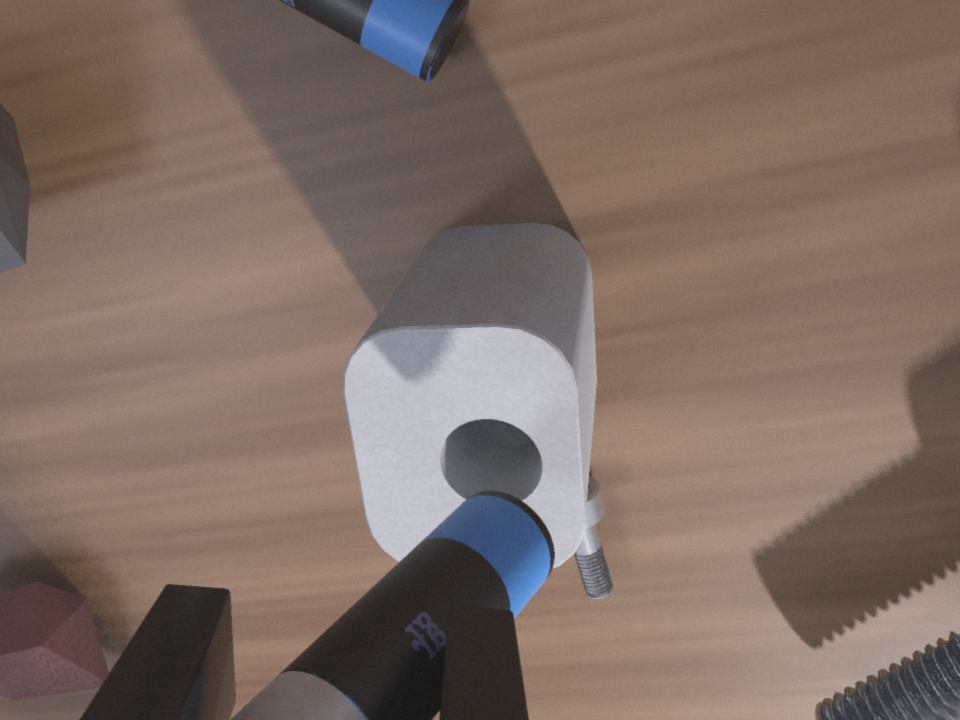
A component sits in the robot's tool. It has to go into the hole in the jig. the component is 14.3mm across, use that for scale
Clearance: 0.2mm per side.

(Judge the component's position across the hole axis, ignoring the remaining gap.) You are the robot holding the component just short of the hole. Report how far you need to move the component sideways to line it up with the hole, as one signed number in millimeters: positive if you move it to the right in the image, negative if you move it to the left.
-4.3 mm
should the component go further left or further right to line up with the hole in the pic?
further left
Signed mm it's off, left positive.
-4.3 mm
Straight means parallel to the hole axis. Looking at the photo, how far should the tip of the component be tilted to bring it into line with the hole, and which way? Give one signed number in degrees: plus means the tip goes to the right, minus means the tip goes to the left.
-21°
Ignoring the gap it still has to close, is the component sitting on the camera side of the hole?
No
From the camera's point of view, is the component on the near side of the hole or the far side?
The far side.
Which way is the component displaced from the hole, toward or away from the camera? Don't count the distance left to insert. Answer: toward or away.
away
